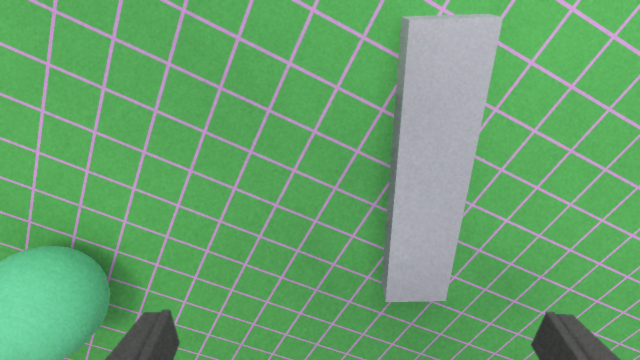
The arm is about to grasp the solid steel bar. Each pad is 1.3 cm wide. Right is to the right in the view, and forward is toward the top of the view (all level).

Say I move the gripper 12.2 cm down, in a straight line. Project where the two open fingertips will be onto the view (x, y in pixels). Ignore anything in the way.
(253, 139) and (419, 140)

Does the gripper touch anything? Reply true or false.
true
